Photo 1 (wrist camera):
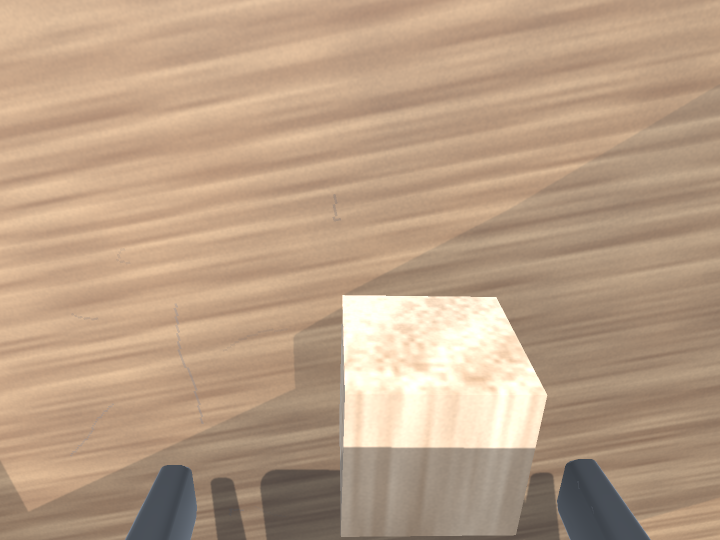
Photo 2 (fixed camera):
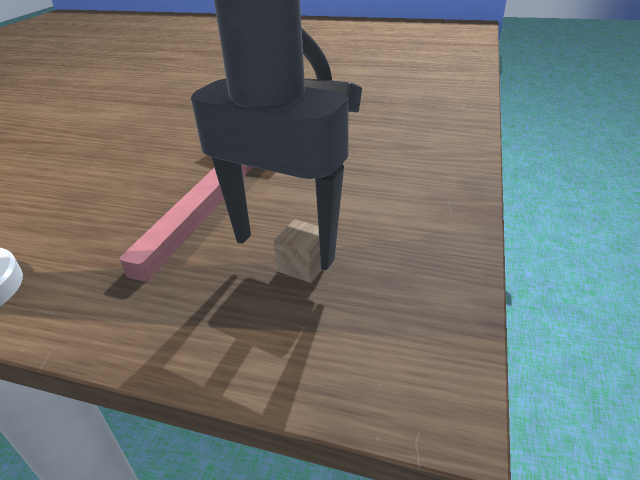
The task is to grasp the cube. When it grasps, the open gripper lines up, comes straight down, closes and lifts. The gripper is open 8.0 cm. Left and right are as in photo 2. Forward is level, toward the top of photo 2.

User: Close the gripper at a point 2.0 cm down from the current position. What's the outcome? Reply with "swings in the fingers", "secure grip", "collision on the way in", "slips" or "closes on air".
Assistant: secure grip
